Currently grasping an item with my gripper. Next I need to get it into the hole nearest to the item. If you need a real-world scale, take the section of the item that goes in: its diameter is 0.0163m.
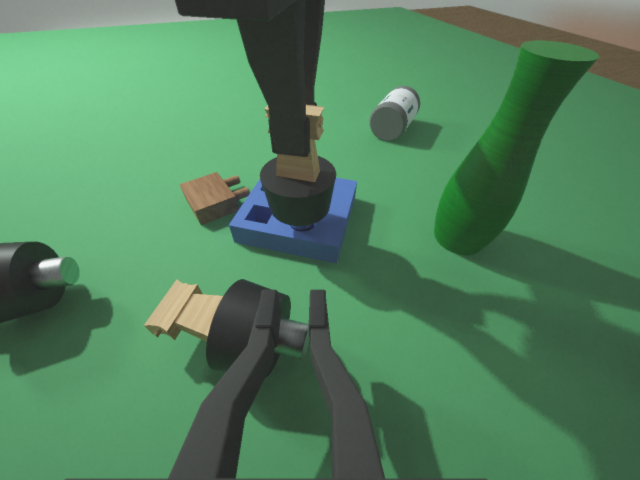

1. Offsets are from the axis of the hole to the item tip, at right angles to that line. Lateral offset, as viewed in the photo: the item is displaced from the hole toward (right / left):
Left
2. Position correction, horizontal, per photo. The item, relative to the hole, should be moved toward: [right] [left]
Right
